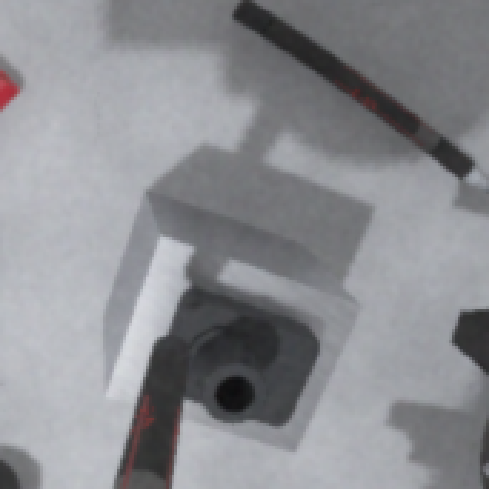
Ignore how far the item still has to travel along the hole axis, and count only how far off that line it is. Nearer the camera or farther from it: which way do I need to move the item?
Farther from it.

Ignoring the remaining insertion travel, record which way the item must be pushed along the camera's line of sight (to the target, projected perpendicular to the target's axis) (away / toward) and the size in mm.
Away, 19.6 mm

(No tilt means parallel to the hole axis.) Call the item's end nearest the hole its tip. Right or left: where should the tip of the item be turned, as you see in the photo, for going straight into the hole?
left

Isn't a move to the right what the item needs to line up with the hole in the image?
Yes

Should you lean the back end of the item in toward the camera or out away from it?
away

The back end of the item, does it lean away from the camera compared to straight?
No
